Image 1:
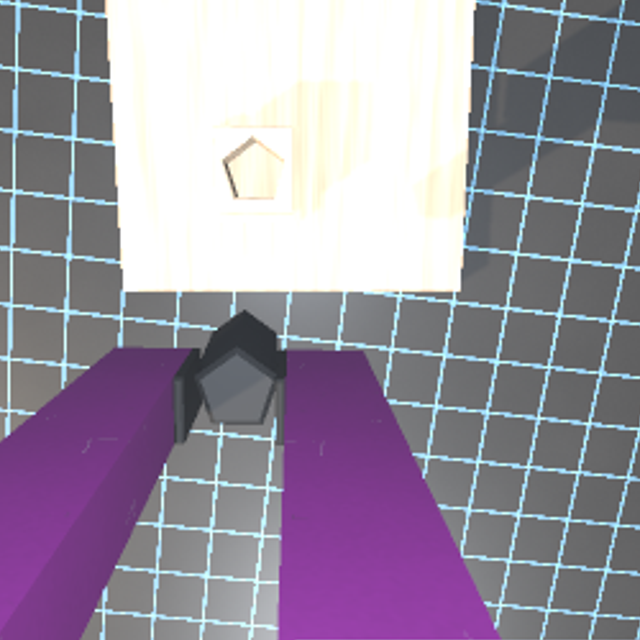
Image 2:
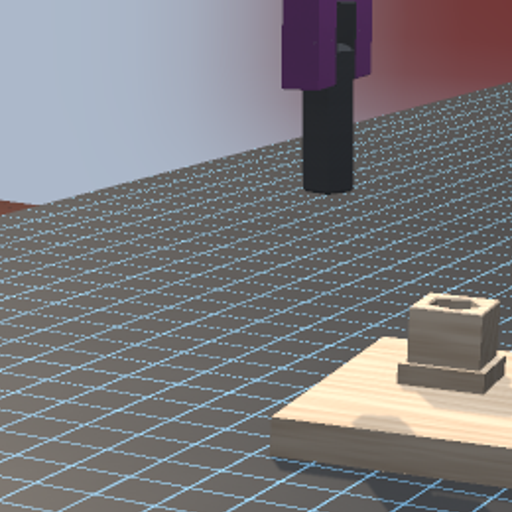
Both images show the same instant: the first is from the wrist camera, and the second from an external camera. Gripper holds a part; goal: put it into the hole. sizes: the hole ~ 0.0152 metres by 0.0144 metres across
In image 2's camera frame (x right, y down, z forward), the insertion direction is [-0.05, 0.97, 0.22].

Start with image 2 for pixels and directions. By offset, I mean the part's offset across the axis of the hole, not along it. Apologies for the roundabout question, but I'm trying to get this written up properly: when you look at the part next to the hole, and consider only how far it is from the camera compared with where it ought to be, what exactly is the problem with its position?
It's too far from the camera
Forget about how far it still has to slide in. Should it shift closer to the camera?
Yes
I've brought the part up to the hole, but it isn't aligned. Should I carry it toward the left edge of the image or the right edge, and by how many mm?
The right edge, 36.1 mm
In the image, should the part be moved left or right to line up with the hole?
Right
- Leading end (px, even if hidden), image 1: (244,342)
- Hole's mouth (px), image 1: (253,169)
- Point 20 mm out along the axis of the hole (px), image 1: (248,162)
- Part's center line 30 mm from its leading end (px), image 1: (239,376)
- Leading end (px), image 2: (328,190)
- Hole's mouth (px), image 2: (455,303)
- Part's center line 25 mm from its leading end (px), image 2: (328,99)
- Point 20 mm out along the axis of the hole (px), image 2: (459,230)
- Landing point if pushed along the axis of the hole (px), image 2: (324,287)
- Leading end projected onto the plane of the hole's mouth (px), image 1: (251,324)
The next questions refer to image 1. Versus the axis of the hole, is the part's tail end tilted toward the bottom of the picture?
Yes
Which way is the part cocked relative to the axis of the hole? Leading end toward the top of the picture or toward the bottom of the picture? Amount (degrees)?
Up, 2 degrees
